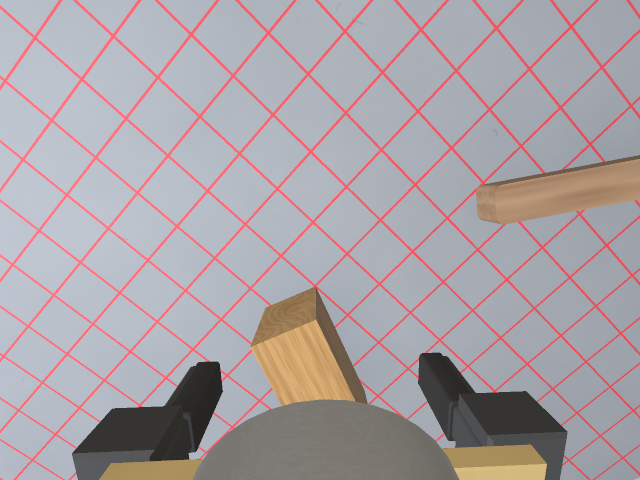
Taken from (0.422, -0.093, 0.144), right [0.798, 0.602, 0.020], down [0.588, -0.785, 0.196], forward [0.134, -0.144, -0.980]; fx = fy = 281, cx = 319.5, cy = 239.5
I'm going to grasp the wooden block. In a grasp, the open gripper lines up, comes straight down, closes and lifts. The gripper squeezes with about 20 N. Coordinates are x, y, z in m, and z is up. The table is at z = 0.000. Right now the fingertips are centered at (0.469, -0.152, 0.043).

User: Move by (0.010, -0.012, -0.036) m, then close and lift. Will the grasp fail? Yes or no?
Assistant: No

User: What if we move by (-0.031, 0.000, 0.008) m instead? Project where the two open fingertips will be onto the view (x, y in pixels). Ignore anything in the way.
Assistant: (140, 347) and (361, 338)

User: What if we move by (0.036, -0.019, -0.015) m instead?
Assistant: (272, 423) and (436, 416)

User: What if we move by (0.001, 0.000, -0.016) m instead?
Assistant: (235, 355) and (408, 348)
